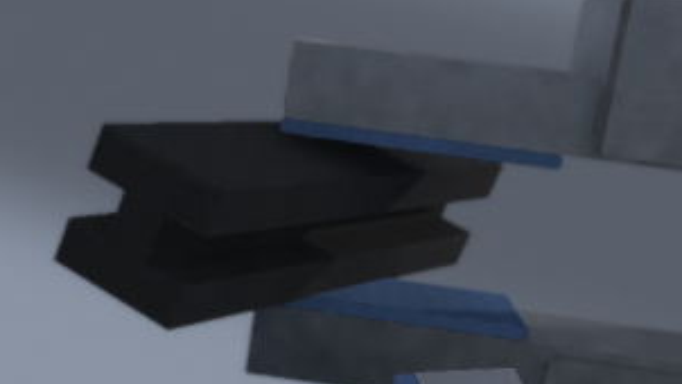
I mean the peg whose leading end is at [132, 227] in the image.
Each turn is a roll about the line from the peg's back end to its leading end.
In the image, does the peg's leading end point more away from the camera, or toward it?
toward
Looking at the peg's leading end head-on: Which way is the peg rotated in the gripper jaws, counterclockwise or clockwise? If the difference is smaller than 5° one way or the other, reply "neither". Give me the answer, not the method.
clockwise
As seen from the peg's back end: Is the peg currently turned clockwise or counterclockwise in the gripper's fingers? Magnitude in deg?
counterclockwise, 16°
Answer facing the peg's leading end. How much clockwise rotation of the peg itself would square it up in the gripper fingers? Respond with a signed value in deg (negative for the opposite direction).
-16
